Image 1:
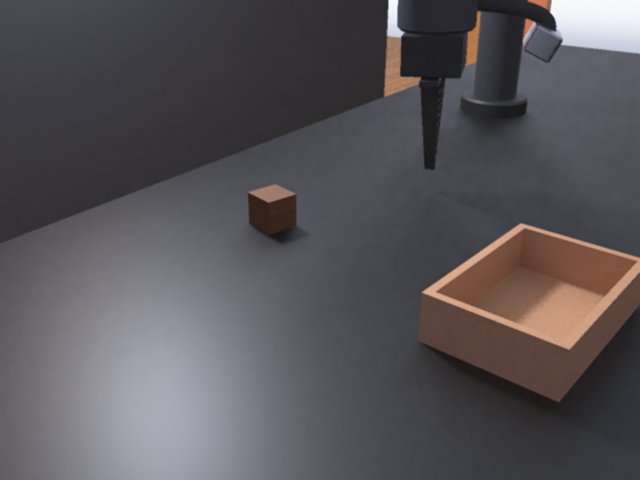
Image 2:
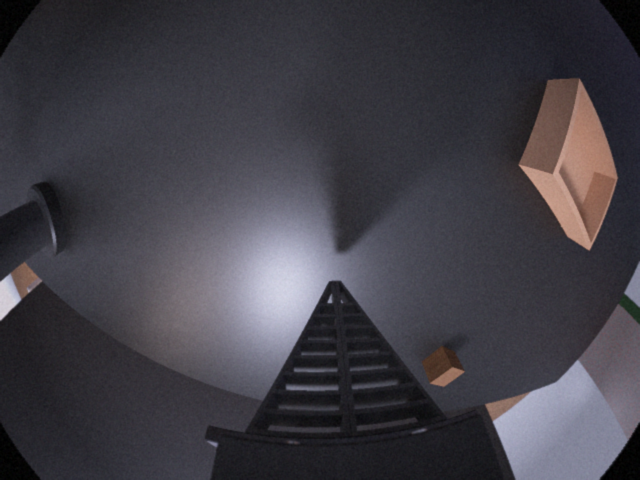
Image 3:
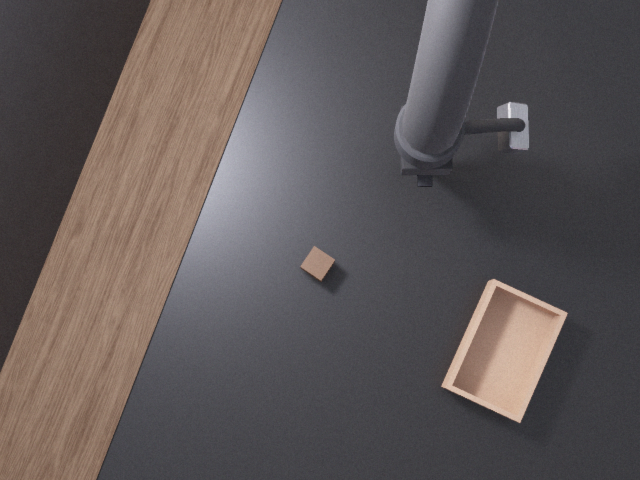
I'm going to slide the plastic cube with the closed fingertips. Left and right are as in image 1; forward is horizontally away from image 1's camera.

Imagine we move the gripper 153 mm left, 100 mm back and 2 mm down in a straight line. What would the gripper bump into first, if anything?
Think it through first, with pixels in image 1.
Path of the gripper's tip: [429, 168] to [265, 209]
Height above the table: 22 mm to 19 mm
After 148 mm, a finger hits the plastic cube at [292, 192].
Answer: The plastic cube
